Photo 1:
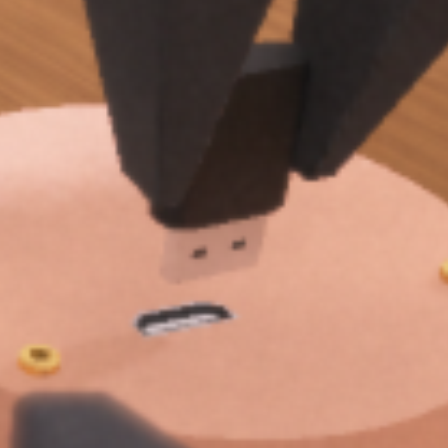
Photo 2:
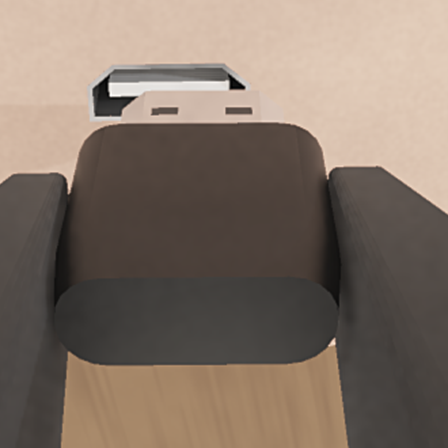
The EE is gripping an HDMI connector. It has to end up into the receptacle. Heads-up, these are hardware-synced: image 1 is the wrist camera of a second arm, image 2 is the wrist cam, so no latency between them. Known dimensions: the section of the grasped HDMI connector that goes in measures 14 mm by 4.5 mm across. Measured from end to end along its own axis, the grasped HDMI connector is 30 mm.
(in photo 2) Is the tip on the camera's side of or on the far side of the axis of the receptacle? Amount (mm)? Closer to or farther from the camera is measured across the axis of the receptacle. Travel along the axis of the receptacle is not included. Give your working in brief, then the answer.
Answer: Photo 2: tip at (203, 112), receptacle at (169, 92)
Photo 1: tip at (204, 268), receptacle at (180, 317)
Let g be the gap along the axis, d the offset away from photo 2's camera, and s the offset to the right in photo 2
s ≈ 3.1 mm
In photo 2 it looks 1.7 mm out along the axis: 0.42 g + 0.91 d - 0.03 s = 1.7
In photo 1 it looks 7.0 mm out along the axis: 0.86 g - 0.4 d + 0.3 s = 7.0
Solving: g = 6.6 mm, d = -1.1 mm
Answer: Camera's side, 1.1 mm
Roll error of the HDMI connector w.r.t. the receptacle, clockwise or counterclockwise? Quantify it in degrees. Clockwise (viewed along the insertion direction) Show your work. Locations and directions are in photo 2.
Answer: Across its tip, its midline runs from (123, 113) to (282, 112)
Matched to the receptacle, that would run from (123, 112) to (282, 112)
So it's rolled about 0°
Answer: 0°
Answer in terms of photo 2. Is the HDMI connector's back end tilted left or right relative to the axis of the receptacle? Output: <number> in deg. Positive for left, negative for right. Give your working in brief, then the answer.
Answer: Tip at (203, 112)
30 mm back along its center line: (196, 321)
If it were straight, that would be at (210, 316)
The difference has a component of 13.6 px left
At about 15.59 px/mm, that's 13.6 / 15.59 = 0.9 mm
Its back end leans asin(0.9 / 30) = 2° that way, so its tip points right
Answer: +2
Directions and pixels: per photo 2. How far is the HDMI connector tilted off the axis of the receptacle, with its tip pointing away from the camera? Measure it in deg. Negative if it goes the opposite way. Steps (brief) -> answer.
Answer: Tip at (203, 112)
30 mm back along its center line: (196, 321)
If it were straight, that would be at (210, 316)
The difference has a component of 5.0 px away from the camera
At about 12.5 px/mm, that's 5.0 / 12.5 = 0.4 mm
Its back end leans asin(0.4 / 30) = 1° that way, so its tip points towards the camera
Answer: -1
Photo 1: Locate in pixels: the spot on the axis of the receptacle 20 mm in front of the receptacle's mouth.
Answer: (207, 185)
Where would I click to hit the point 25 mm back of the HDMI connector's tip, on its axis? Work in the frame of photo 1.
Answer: (237, 97)
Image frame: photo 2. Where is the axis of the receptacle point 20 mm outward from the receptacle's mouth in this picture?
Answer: (166, 200)
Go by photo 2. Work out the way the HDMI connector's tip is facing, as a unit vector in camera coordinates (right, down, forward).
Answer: [-0.02, -0.57, 0.82]
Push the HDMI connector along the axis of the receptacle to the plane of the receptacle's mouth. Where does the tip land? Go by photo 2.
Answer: (201, 81)
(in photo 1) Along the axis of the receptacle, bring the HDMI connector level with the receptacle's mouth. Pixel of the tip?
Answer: (196, 310)
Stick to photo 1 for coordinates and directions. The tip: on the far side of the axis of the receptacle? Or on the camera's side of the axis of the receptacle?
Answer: Far side
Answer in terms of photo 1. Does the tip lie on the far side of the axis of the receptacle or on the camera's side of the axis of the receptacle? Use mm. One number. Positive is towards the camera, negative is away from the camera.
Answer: -2.7
